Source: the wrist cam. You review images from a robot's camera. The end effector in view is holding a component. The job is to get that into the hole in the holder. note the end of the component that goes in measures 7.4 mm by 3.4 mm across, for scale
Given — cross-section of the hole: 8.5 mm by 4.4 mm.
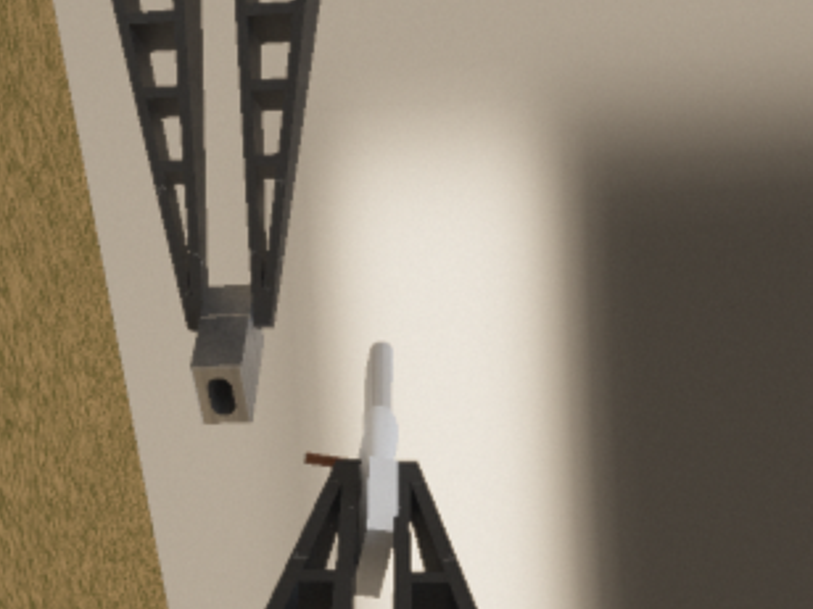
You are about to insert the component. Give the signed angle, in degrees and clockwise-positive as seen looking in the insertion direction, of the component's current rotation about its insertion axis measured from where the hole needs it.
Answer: +14°

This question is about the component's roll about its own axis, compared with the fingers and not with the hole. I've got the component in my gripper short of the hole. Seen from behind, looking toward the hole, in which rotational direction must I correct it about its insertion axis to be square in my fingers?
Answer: Counter-clockwise

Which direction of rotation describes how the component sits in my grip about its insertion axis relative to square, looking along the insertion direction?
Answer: Clockwise

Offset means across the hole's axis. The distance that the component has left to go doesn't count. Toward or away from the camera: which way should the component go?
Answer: Away from the camera

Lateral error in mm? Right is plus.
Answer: 24.1 mm
